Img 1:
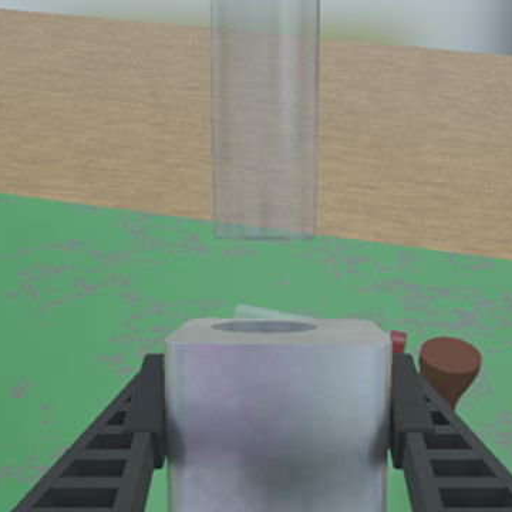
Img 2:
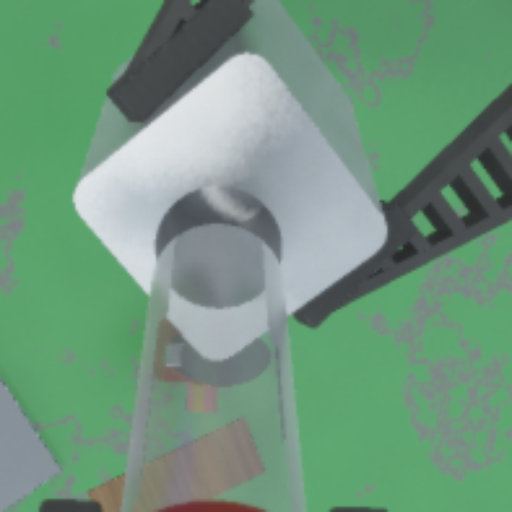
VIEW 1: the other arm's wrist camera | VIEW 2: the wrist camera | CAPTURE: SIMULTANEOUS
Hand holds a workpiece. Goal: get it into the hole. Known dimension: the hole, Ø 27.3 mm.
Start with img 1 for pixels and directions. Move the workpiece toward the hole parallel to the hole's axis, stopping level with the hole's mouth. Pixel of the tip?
(264, 326)
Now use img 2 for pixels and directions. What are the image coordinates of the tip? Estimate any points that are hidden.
(217, 286)
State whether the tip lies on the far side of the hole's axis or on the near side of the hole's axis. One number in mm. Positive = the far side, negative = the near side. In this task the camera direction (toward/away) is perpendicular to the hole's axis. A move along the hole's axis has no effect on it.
-0.1
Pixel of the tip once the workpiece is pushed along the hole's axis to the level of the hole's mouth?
(218, 248)
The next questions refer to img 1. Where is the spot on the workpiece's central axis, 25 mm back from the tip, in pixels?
(264, 137)
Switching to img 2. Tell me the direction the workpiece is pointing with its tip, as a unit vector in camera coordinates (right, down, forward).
[0.01, -0.52, 0.85]
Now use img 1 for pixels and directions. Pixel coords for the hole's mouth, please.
(264, 326)
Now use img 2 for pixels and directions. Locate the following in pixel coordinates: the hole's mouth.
(218, 248)
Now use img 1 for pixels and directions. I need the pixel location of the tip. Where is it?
(265, 240)
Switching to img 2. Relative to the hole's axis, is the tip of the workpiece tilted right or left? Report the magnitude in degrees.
0 degrees
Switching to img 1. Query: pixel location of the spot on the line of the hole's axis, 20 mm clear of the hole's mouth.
(264, 247)
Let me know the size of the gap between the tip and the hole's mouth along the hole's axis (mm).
21.8
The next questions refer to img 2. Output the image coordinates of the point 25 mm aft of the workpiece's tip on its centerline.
(216, 336)
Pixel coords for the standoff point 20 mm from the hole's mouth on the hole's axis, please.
(217, 283)
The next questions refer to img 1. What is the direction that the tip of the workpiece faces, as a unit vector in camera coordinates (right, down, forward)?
[0.00, 0.99, 0.17]
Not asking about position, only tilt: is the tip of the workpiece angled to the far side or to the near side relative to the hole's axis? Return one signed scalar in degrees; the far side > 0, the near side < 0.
0
